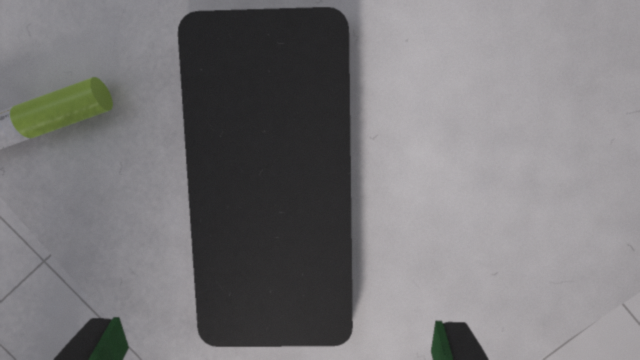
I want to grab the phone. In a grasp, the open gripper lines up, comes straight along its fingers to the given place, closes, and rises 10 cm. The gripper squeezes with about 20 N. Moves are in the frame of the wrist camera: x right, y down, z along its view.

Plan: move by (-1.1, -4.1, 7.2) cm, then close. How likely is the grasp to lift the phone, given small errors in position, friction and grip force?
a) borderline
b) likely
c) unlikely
a
